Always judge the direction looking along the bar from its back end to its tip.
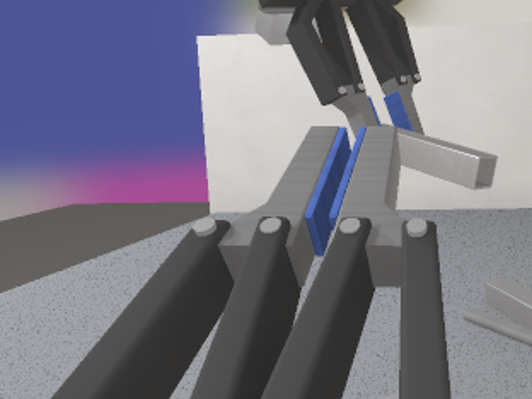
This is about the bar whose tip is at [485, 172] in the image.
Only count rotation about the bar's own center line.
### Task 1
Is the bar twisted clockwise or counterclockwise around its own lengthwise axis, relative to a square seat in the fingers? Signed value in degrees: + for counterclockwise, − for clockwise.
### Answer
14

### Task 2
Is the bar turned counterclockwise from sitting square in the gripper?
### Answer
Yes
